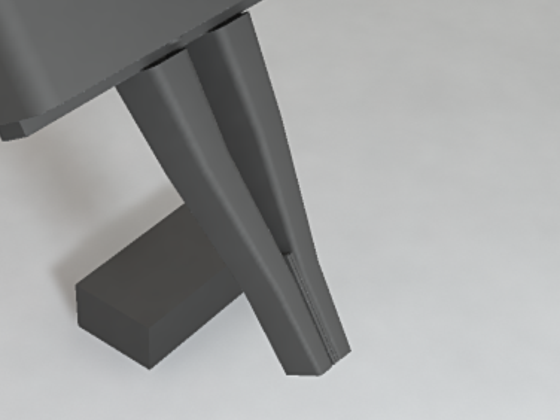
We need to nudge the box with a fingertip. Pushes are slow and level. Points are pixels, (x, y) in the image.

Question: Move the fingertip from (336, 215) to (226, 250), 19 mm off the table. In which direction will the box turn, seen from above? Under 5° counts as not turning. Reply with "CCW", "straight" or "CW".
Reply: straight
